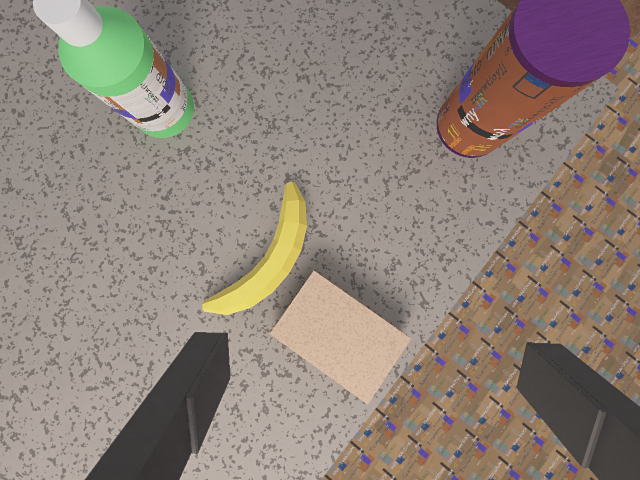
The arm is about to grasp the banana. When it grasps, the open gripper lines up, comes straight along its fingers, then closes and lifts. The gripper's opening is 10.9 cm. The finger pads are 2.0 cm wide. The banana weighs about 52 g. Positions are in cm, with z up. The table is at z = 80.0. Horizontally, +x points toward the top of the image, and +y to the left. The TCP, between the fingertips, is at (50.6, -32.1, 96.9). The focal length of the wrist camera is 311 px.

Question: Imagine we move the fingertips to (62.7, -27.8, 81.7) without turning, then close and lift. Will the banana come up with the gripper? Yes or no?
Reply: No

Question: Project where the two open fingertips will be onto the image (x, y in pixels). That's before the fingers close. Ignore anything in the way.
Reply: (235, 168) and (356, 171)

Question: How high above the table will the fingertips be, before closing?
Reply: 1.7 cm

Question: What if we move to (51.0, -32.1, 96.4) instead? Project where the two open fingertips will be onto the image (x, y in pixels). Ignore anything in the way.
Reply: (233, 340) and (511, 349)

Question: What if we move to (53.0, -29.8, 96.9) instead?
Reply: (171, 289) and (455, 298)
